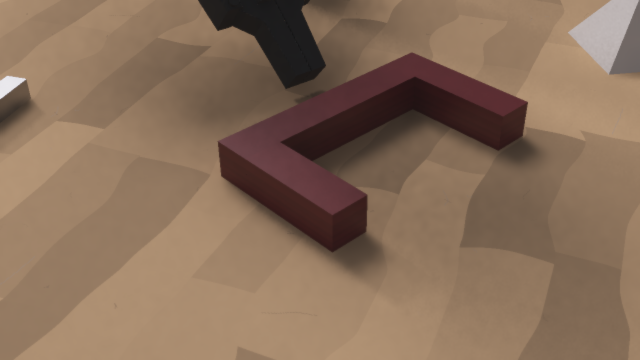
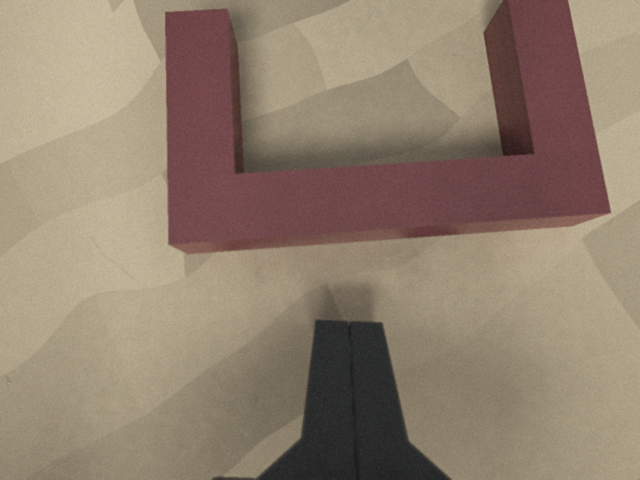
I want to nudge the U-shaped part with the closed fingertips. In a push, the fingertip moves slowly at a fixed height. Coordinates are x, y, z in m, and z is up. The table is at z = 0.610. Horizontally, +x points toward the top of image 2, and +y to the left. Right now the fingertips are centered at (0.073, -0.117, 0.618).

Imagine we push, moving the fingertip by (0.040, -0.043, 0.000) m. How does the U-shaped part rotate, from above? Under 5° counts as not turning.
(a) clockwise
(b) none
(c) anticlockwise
c

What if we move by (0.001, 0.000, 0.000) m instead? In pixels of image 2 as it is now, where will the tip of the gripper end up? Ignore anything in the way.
(346, 334)

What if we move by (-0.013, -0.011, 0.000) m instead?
(393, 398)

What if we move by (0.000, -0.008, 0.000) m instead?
(380, 339)
